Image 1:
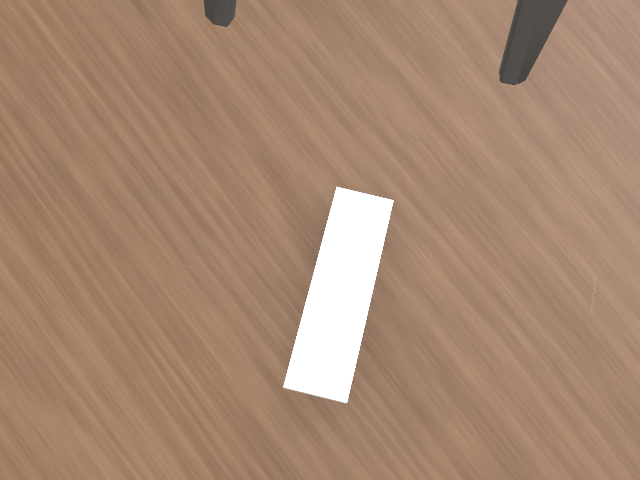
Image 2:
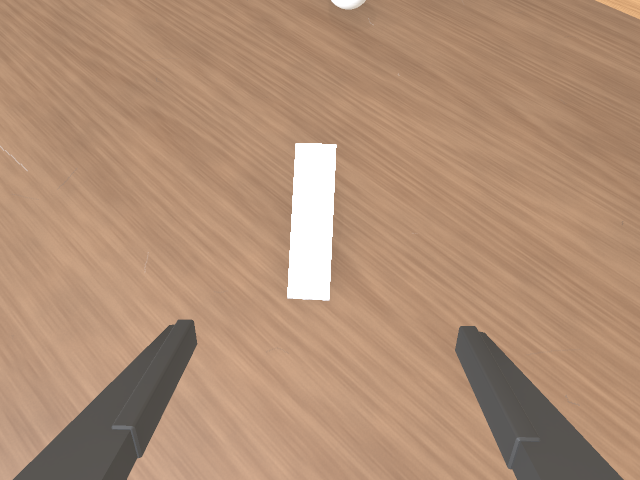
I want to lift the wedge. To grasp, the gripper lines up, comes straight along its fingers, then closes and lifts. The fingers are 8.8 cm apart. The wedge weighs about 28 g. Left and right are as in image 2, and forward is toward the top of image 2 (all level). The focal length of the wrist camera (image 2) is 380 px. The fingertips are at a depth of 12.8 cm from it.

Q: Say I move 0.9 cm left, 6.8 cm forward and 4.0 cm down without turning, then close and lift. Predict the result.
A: The fingers miss it, and close on air.
